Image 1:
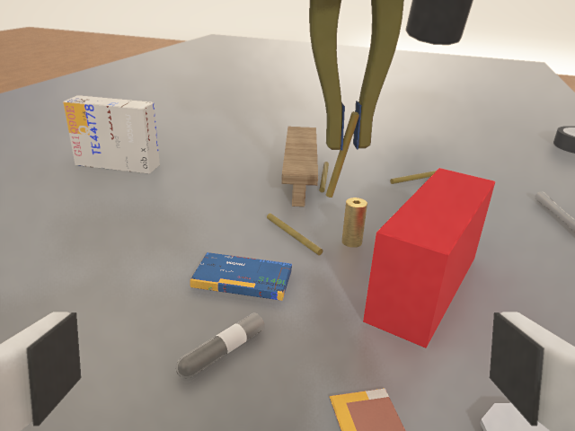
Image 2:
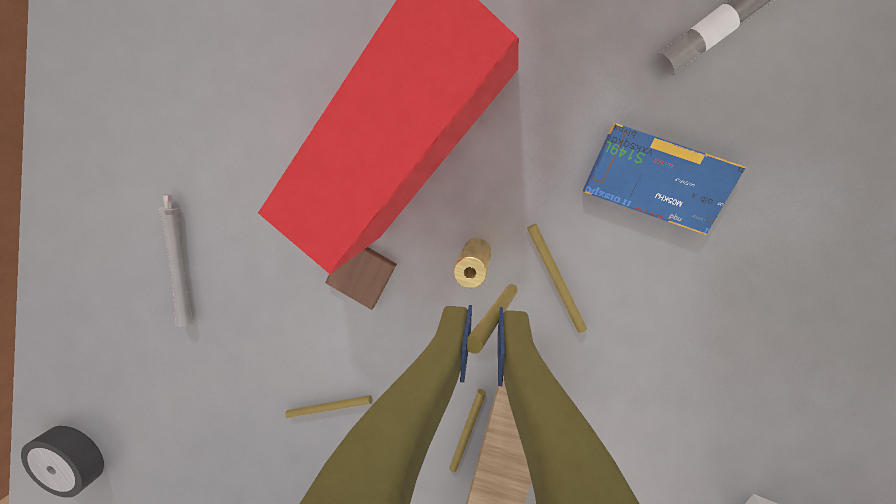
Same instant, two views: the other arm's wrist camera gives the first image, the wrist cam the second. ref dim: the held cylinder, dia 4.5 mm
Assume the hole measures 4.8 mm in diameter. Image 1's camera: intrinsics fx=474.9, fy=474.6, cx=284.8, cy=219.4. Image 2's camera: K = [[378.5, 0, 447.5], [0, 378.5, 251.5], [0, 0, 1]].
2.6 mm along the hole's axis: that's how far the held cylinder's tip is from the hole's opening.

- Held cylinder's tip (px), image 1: (329, 195)
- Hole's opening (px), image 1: (356, 202)
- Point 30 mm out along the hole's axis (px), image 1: (362, 156)
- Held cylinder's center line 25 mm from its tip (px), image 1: (340, 160)
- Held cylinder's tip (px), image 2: (511, 289)
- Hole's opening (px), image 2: (469, 273)
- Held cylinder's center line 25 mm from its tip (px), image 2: (498, 309)
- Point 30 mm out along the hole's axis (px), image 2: (458, 305)
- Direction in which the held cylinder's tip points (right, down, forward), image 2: [0.33, -0.16, 0.93]
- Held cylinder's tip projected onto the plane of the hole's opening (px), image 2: (511, 287)
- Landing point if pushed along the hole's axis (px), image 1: (328, 199)
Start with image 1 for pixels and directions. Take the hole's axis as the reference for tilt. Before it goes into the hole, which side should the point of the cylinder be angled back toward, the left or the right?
It should be angled back toward the right.
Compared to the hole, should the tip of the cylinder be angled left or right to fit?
Right.
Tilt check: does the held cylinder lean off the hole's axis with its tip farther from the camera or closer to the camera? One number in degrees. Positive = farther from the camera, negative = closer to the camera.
4
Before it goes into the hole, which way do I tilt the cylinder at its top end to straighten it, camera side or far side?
Far side
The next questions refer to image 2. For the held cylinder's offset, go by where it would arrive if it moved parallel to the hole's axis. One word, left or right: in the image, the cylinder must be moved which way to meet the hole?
left
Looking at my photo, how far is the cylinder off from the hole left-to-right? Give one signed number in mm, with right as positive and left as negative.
+16.9 mm
